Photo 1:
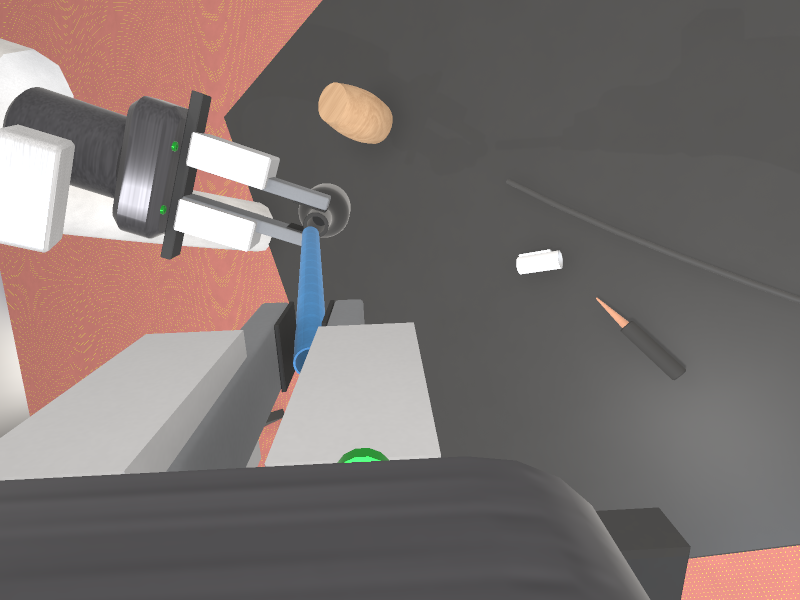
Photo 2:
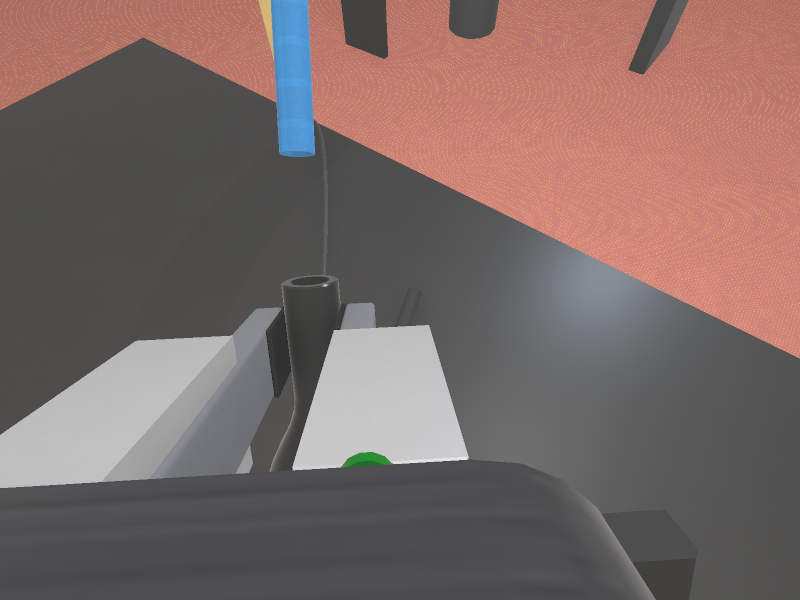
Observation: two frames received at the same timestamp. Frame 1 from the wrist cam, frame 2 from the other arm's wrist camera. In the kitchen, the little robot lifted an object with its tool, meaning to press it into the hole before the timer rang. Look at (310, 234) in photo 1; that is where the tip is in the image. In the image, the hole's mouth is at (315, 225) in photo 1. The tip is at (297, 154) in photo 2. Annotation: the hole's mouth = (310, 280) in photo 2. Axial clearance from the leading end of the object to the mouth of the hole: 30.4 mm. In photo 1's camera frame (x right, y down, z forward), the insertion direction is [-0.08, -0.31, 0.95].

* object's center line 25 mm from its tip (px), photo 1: (310, 247)
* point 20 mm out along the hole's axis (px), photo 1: (312, 231)
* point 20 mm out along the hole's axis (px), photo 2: (301, 199)
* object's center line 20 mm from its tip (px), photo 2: (292, 63)
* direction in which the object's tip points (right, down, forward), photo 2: [0.02, 0.99, 0.15]
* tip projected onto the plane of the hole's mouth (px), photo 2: (310, 280)
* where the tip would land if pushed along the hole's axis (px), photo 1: (316, 225)
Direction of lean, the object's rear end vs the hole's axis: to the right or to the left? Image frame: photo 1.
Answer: right
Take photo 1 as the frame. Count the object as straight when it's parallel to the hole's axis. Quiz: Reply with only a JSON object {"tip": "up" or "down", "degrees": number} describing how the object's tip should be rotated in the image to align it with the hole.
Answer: {"tip": "down", "degrees": 3.7}
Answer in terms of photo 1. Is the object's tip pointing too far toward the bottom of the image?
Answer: No
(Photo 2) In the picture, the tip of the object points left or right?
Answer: left
